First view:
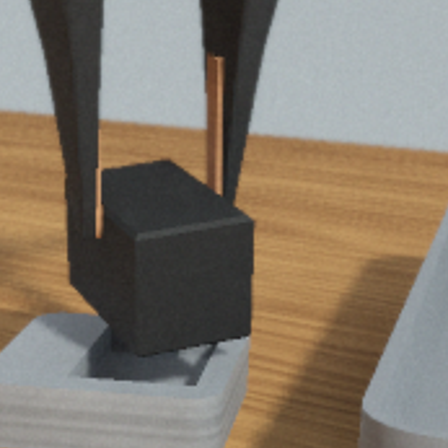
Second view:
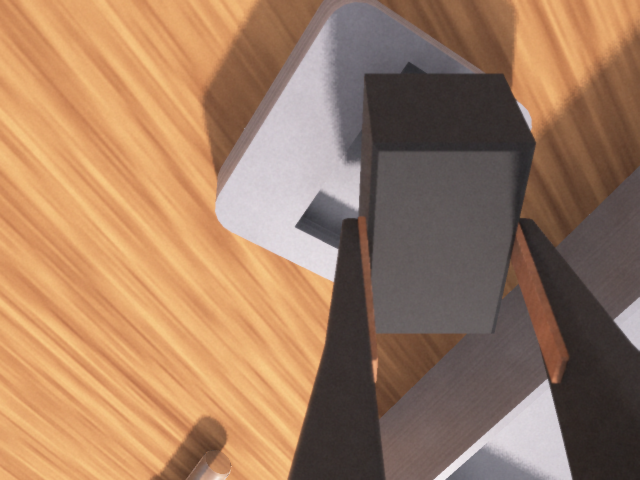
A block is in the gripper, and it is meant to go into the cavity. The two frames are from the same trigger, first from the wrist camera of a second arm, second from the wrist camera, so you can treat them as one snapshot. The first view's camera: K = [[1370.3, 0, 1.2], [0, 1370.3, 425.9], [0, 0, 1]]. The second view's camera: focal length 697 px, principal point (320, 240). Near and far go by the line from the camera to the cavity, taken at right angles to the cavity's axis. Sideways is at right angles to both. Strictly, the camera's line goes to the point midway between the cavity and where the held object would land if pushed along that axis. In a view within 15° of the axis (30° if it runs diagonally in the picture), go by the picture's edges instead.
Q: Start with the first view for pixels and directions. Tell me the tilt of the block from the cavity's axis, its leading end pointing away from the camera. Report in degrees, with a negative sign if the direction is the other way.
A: 9
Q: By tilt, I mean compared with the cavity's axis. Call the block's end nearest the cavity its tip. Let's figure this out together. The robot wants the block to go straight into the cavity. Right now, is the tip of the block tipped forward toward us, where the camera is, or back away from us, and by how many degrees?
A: Back away from us, 9 degrees.
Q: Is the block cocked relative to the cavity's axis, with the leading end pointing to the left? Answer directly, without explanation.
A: no
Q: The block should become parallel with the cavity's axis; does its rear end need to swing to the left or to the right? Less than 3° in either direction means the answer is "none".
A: none
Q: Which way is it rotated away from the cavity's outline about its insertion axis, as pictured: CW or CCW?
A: CCW
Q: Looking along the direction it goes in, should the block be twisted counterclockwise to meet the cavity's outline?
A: No.
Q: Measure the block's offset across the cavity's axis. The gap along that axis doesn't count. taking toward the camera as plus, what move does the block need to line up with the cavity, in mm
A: +6.3 mm
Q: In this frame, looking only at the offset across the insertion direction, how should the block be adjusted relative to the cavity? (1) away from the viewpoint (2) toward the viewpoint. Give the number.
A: 2
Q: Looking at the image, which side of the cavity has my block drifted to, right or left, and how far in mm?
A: Right, 0.9 mm
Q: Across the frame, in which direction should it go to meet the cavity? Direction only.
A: left
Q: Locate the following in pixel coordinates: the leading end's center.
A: (155, 311)
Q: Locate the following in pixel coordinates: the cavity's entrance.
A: (150, 351)
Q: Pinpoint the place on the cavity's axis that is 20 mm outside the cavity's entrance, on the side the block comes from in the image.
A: (152, 260)
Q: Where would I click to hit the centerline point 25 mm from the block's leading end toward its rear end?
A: (154, 202)
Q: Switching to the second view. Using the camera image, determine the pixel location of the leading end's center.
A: (422, 168)
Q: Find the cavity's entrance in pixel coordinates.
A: (398, 177)
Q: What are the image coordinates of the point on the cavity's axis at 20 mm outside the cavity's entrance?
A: (418, 222)
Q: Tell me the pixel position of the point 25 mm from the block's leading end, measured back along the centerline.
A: (439, 244)
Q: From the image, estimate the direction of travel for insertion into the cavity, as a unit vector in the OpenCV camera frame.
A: [-0.09, -0.50, 0.86]
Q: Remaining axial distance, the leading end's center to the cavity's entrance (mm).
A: 7.3 mm
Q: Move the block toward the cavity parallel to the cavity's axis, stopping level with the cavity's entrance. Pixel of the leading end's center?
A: (415, 153)
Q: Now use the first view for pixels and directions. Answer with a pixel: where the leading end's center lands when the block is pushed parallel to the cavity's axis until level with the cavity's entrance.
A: (154, 343)
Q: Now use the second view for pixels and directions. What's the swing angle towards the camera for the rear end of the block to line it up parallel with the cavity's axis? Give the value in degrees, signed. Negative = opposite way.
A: 5
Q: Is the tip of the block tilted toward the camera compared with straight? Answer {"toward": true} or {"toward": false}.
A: {"toward": true}
